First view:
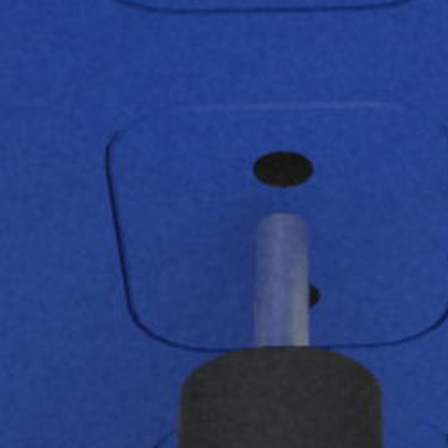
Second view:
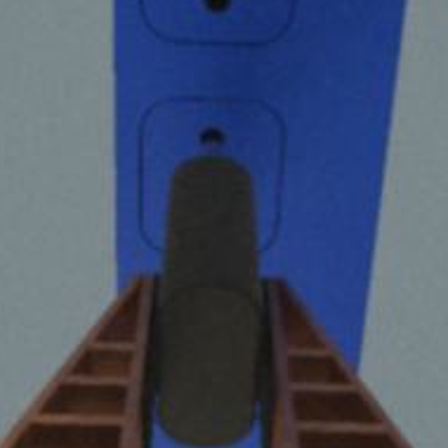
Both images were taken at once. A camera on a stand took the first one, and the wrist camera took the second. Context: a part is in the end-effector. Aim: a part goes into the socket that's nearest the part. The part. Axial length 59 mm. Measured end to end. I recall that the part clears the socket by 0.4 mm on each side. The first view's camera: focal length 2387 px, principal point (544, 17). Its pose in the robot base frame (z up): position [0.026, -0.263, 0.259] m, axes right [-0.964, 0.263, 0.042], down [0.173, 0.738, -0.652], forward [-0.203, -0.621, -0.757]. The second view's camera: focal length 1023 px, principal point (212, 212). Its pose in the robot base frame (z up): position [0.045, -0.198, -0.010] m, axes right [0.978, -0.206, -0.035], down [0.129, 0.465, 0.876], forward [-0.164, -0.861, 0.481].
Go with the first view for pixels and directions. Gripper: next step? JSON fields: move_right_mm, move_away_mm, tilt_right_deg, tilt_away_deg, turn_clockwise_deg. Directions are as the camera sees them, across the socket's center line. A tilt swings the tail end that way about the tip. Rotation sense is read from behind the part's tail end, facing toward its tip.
{"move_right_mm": 0.0, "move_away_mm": -0.4, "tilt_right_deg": 0, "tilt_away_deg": 0, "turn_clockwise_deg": 0}
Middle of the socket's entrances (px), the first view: (287, 235)
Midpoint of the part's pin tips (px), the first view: (287, 288)
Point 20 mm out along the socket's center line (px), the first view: (286, 434)
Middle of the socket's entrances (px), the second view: (210, 180)
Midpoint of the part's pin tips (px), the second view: (210, 191)
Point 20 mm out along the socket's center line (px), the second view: (209, 228)
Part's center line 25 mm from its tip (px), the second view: (209, 255)
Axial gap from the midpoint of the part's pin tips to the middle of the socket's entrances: 5 mm
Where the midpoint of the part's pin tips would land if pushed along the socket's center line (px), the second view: (210, 179)
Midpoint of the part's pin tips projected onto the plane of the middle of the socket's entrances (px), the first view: (287, 237)
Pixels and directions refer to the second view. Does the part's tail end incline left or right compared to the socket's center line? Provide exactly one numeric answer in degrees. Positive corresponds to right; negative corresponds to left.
0
